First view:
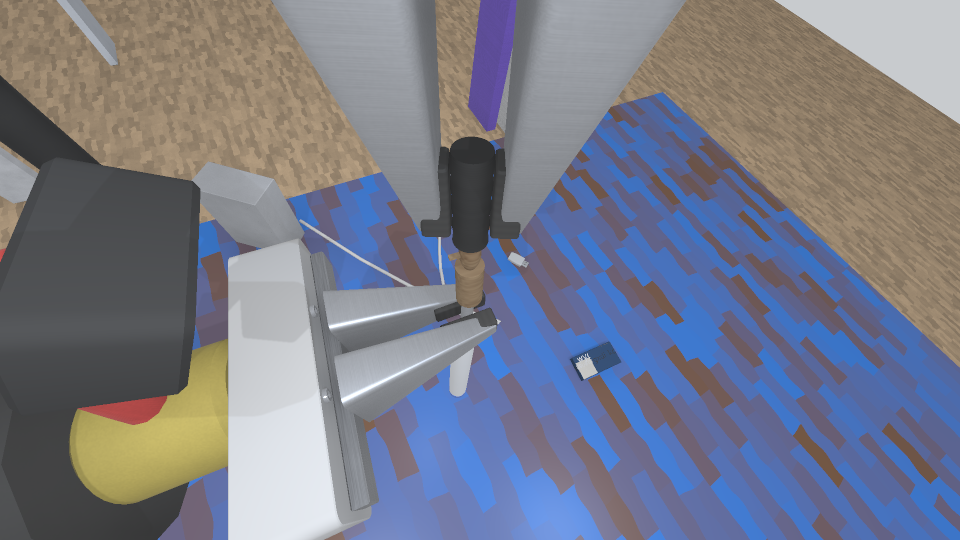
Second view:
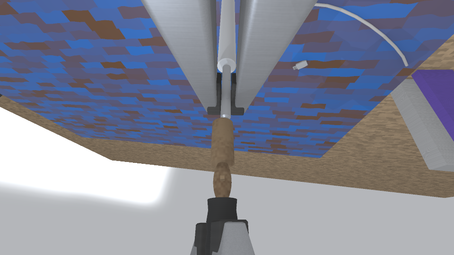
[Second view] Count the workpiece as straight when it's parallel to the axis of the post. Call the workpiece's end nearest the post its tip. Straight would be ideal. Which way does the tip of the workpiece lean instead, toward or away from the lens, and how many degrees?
Away from the lens, 3°
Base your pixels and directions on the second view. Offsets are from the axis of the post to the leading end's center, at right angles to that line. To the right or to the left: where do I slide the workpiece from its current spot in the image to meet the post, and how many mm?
To the right, 1 mm
